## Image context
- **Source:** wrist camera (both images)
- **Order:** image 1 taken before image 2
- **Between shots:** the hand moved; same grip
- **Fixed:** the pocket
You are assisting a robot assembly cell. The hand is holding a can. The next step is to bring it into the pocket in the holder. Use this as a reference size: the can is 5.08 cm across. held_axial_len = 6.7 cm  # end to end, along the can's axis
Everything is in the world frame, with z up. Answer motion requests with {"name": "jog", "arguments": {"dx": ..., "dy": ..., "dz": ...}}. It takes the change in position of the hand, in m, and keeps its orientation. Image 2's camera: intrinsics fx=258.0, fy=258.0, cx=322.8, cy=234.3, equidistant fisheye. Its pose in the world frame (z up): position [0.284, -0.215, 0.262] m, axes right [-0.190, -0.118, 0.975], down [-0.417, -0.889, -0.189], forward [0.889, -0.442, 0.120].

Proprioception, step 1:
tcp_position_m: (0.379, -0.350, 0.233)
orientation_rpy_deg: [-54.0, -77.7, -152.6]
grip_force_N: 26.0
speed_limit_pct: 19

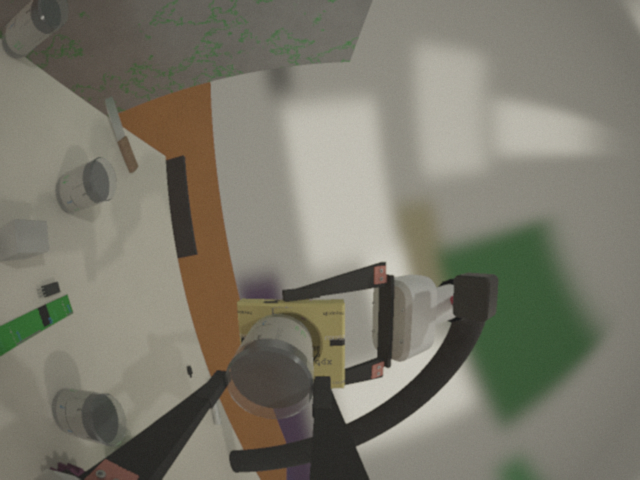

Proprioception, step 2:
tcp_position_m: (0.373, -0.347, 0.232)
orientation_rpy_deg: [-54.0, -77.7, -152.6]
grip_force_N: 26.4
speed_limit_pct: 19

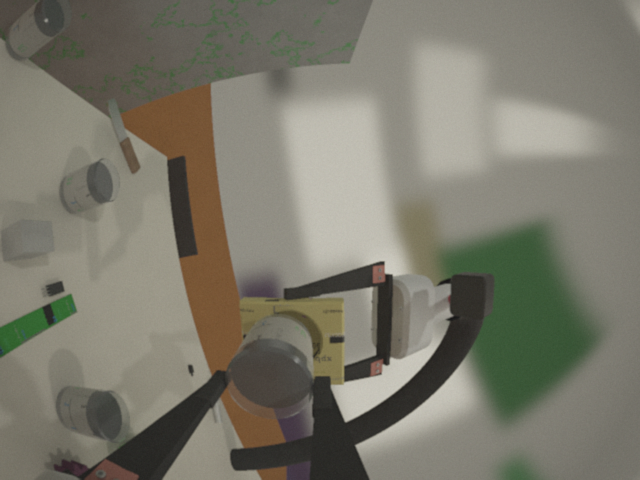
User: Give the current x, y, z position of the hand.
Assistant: (0.373, -0.347, 0.232)

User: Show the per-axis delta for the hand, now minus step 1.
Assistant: (-0.006, 0.003, -0.001)

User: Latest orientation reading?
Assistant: [-54.0, -77.7, -152.6]

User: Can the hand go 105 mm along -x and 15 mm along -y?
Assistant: {"name": "jog", "arguments": {"dx": -0.105, "dy": -0.015, "dz": 0.000}}
